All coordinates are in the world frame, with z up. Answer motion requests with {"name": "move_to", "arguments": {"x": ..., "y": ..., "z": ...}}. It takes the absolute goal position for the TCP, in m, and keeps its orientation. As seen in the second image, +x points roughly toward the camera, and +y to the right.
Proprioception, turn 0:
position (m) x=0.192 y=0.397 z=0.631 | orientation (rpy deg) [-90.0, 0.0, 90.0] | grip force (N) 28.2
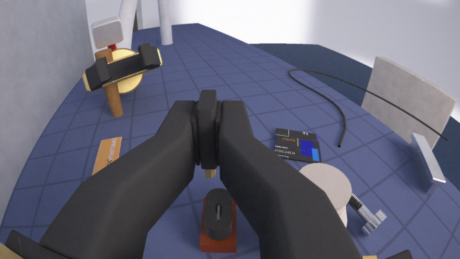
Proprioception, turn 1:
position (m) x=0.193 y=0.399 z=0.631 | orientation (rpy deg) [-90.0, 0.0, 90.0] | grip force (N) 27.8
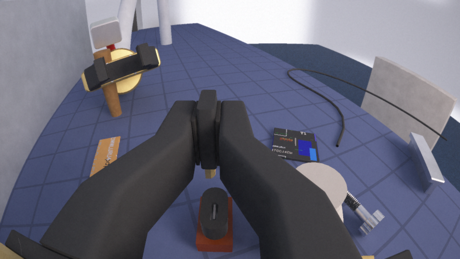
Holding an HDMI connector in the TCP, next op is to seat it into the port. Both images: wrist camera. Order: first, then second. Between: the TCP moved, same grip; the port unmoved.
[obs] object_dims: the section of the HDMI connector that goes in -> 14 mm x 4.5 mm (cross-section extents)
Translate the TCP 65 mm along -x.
{"name": "move_to", "arguments": {"x": 0.128, "y": 0.399, "z": 0.631}}
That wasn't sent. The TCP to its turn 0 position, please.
{"name": "move_to", "arguments": {"x": 0.192, "y": 0.397, "z": 0.631}}
